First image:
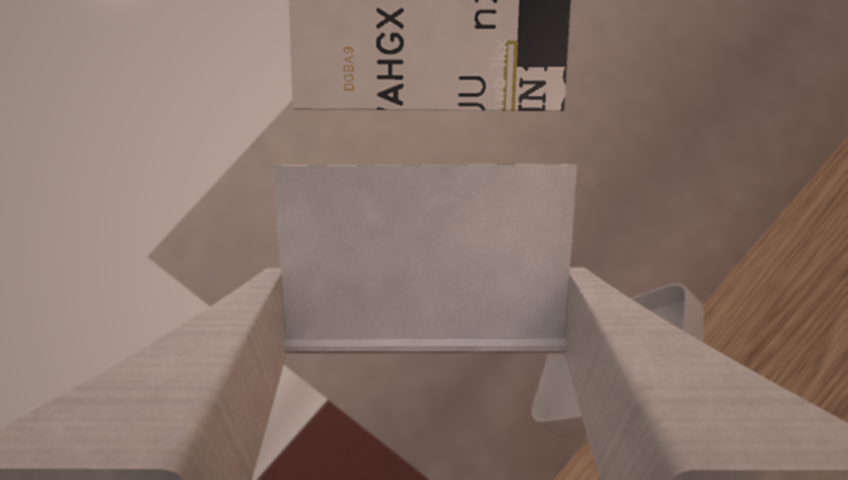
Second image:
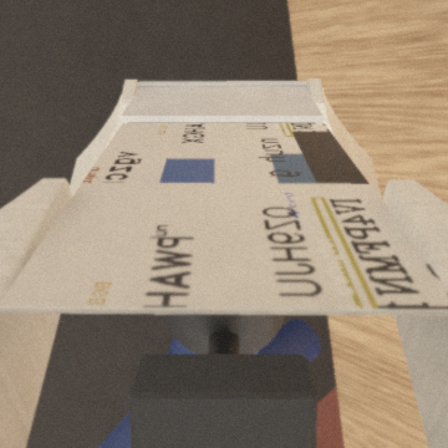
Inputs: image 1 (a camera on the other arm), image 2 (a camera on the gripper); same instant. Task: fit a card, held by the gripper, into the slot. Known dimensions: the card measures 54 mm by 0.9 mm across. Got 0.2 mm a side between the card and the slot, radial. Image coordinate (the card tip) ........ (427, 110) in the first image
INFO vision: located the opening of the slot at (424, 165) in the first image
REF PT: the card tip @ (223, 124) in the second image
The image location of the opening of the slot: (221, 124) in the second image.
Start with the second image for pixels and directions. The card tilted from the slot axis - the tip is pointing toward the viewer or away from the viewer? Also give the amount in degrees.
away, 3°
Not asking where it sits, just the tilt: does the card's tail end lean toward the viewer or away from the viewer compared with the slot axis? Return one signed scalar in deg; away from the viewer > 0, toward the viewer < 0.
-3
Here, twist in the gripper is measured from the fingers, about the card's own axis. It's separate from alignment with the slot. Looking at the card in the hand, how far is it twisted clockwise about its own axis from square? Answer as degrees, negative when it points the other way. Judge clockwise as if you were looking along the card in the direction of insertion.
0
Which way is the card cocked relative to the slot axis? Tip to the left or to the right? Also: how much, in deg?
left, 1°
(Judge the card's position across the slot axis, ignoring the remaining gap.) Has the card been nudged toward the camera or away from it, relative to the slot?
Toward it
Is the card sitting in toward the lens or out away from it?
in
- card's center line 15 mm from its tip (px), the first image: (428, 30)
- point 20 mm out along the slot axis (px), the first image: (424, 56)
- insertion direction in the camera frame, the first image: [0.01, 0.98, 0.21]
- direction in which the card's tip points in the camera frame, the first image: [-0.01, 0.99, 0.16]
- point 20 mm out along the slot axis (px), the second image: (220, 148)
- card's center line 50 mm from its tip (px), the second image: (225, 194)
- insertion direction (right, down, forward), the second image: [0.03, -0.37, 0.93]
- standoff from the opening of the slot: 1.07 cm
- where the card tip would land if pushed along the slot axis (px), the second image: (223, 113)
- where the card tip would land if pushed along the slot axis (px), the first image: (427, 164)
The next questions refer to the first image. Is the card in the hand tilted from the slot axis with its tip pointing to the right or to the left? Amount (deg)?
left, 1°
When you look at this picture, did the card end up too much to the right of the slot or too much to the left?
right
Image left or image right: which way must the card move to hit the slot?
Image left
